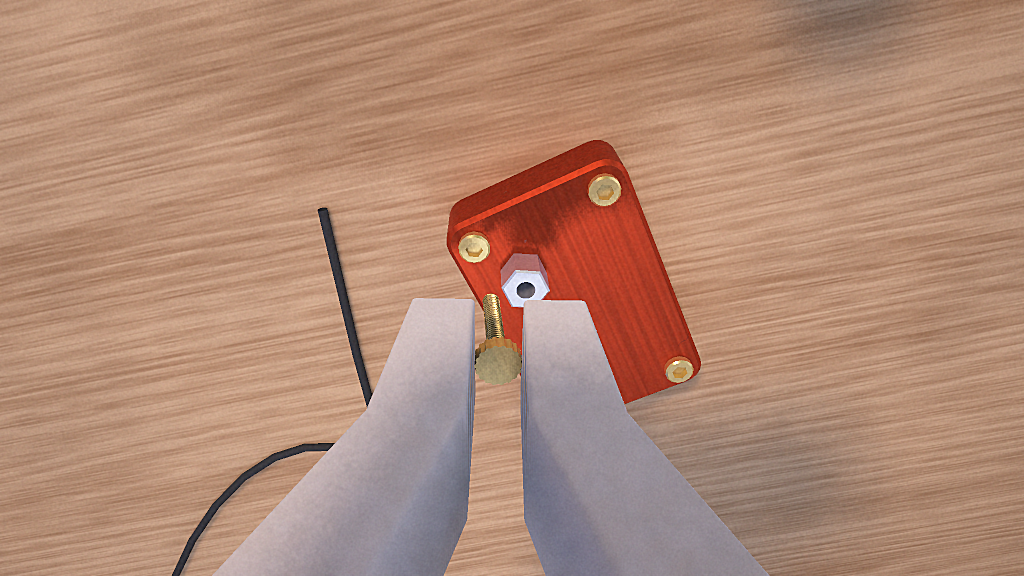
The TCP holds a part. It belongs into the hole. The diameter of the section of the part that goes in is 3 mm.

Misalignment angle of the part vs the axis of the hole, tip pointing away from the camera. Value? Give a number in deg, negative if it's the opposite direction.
0.0
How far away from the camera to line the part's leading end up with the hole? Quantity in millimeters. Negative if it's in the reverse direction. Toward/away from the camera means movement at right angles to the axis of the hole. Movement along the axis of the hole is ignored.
6
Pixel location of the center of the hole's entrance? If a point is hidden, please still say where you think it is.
(525, 290)
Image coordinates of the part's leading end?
(490, 300)
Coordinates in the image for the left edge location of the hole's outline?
(516, 291)
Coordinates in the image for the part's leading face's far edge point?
(491, 307)
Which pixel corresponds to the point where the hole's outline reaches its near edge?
(525, 282)
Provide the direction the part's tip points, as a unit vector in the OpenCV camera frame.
[-0.09, -0.49, 0.87]
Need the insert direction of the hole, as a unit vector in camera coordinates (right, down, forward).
[-0.04, -0.49, 0.87]
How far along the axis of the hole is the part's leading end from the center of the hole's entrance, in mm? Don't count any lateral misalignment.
14 mm
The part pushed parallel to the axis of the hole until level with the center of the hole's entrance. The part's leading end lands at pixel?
(490, 264)
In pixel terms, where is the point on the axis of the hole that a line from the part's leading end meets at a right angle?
(530, 327)
